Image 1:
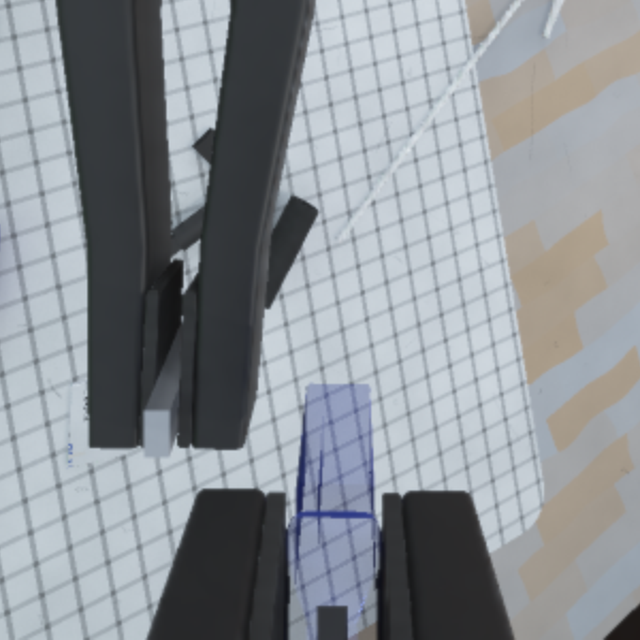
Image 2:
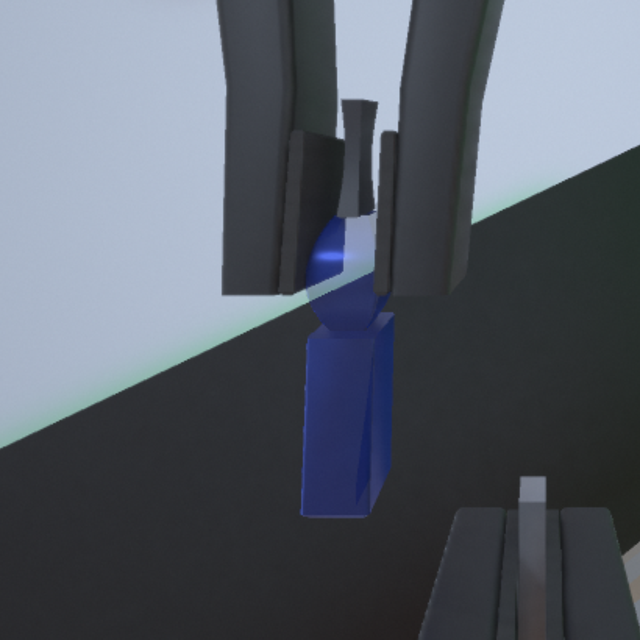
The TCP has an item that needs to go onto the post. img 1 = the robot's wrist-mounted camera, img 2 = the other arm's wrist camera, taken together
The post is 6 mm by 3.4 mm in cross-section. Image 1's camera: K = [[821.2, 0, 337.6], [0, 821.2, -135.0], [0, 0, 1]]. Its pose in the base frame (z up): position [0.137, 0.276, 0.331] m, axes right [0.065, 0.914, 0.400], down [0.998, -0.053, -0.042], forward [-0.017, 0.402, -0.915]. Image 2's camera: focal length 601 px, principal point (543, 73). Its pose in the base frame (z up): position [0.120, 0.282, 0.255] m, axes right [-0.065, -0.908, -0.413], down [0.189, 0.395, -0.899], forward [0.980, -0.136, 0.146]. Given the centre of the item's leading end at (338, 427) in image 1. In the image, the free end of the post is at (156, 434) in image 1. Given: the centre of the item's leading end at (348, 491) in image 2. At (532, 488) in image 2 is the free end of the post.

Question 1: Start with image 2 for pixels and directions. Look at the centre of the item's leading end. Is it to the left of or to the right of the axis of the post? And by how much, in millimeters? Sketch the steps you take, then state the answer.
Leading end at (348, 491), post at (532, 488)
Gap along the axis ≈ 0.3 mm
Pushed straight on, it lands at (348, 494)
Its miss has a component of 185.3 px to the left
Scale that way ≈ 7.63 px/mm
Offset = 185.3 / 7.63 = 24.3 mm
Answer: left, 24.3 mm

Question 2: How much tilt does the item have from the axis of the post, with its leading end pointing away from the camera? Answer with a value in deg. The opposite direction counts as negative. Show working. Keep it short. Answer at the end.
Leading end at (348, 491)
50 mm back along its center line: (360, 113)
If it were straight, that would be at (364, 113)
The difference has a component of 2.5 px nearer to the camera
At about 1.12 px/mm, that's 2.5 / 1.12 = 2.2 mm
Its back end leans asin(2.2 / 50) = 3° that way, so its leading end points further from the camera
Answer: 3
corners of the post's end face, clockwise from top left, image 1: (144, 410), (169, 411), (169, 457), (143, 457)
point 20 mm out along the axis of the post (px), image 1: (114, 547)
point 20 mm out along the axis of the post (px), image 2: (533, 332)
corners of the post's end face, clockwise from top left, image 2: (520, 477), (545, 477), (545, 501), (519, 501)
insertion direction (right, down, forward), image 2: [0.00, 0.99, -0.14]
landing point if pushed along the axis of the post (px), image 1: (338, 425)

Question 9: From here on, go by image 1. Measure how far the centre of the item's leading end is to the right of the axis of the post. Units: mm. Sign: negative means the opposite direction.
23.6

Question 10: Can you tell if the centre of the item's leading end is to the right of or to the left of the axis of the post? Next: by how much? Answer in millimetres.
right, 23.6 mm

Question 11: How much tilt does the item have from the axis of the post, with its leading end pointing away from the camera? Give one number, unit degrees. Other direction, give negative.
3
